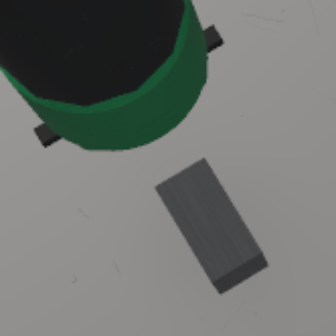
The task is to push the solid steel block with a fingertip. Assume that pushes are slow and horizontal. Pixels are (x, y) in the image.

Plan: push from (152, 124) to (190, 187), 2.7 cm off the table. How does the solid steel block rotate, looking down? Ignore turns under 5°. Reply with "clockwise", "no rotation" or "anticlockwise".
no rotation
